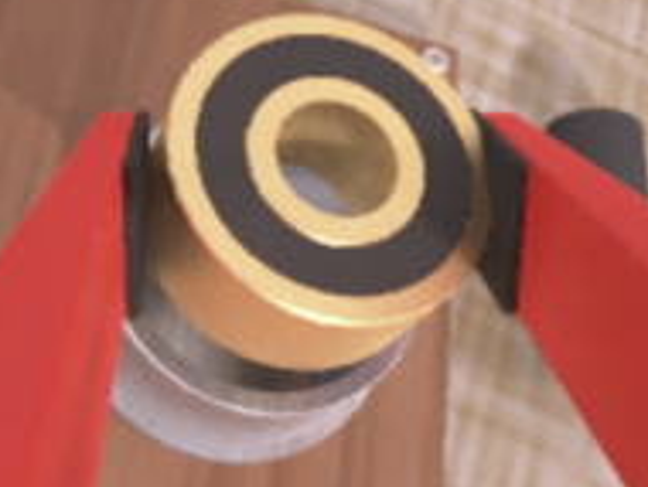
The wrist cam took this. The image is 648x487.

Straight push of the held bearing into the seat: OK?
Yes. It's lined up and straight, so push it straight in.
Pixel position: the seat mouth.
(267, 246)
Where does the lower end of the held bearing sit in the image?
(291, 217)
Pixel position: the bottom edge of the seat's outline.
(269, 392)
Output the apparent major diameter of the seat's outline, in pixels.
296 px
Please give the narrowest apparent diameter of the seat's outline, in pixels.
260 px
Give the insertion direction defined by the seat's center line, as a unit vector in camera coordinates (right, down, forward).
[-0.27, 0.46, 0.84]
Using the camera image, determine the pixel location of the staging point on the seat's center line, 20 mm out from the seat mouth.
(316, 183)
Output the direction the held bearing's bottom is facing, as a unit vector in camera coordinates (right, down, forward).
[-0.27, 0.46, 0.84]
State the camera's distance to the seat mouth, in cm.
14.5 cm
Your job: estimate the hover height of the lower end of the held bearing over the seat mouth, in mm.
10.3 mm
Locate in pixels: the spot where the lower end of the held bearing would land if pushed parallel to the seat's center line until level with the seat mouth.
(268, 247)
